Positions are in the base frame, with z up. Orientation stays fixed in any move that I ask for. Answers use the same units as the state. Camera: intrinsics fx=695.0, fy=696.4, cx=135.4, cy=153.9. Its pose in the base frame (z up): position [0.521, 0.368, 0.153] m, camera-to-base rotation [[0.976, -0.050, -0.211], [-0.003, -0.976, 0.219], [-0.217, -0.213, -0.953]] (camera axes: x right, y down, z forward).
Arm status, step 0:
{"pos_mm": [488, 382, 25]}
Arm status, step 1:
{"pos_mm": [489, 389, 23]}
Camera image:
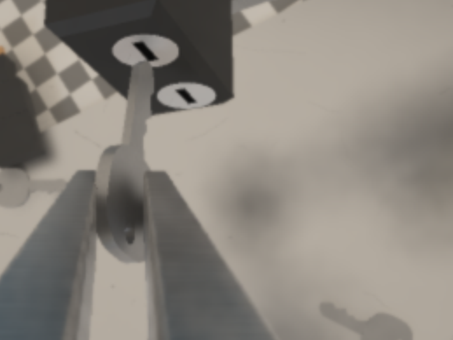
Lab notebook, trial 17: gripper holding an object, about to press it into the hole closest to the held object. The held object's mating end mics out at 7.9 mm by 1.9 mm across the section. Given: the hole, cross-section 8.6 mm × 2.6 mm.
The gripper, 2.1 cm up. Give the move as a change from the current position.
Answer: [0, 0, 21]

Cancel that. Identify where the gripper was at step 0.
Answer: [488, 382, 25]
